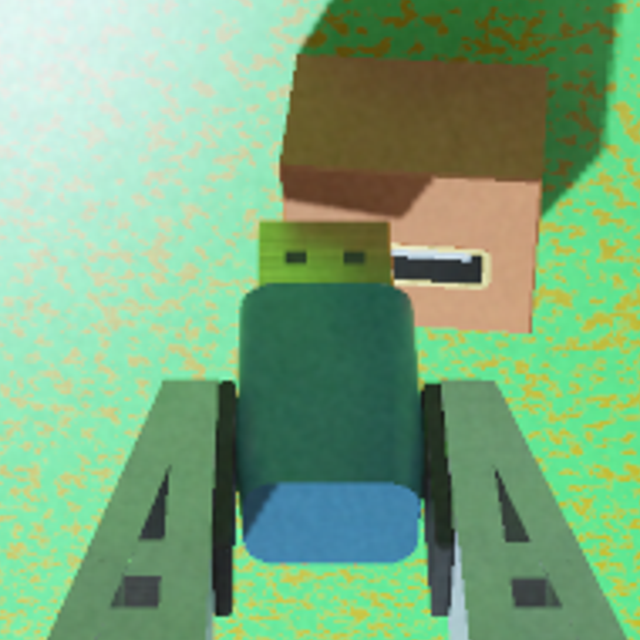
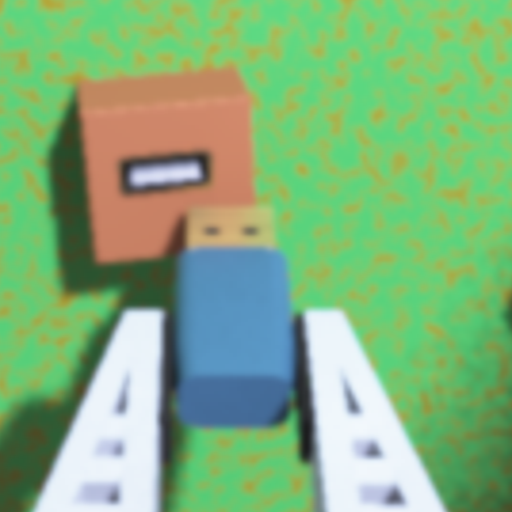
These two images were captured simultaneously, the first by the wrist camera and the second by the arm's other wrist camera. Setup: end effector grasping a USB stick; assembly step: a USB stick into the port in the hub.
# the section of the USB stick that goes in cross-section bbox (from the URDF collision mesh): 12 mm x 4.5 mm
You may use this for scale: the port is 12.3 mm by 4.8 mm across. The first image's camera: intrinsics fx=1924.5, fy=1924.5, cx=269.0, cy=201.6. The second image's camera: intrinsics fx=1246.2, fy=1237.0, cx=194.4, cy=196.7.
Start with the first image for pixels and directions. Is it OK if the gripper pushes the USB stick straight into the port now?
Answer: Not yet. Swing the USB stick's rear end 6.3 degrees left and 13.8 degrees away from the camera, pivoting on its tip. Turn it 2.5 degrees counterclockwise, as seen from its rear end. Shift the USB stick 9 mm right and 6 mm away from the camera. Then push it straight in.
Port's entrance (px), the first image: [417, 265]
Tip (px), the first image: [323, 237]
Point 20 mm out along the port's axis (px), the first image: [400, 443]
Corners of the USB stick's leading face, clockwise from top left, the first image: [258, 218], [389, 218], [388, 257], [258, 256]
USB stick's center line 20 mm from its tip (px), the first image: [327, 386]
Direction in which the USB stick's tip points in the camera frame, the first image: [0.01, -0.61, 0.80]
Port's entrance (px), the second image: [166, 172]
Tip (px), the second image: [230, 218]
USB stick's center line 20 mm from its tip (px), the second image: [232, 313]
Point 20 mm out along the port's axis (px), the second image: [180, 233]
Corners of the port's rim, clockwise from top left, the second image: [121, 161], [208, 153], [210, 184], [124, 192]
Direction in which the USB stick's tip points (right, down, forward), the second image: [0.01, -0.61, 0.80]
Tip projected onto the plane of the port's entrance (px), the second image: [227, 210]
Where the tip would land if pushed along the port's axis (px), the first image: [327, 215]

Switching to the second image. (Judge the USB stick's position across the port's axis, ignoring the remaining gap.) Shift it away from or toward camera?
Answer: Toward

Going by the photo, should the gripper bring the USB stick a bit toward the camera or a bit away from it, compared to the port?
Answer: A bit toward the camera, 8 mm.
